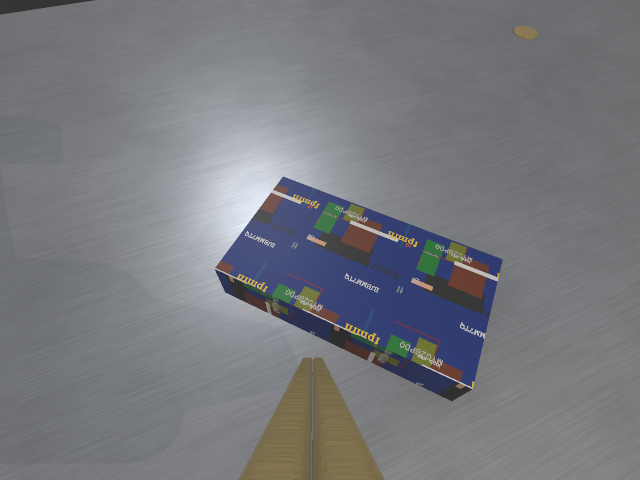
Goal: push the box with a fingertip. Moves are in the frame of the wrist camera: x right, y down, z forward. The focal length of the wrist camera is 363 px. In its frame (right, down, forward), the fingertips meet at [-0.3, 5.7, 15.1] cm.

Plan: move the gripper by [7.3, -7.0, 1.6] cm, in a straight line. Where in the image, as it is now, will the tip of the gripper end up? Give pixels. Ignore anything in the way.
[471, 210]

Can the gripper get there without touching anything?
No

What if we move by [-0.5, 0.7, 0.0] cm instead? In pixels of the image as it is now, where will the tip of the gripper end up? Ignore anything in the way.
[300, 392]
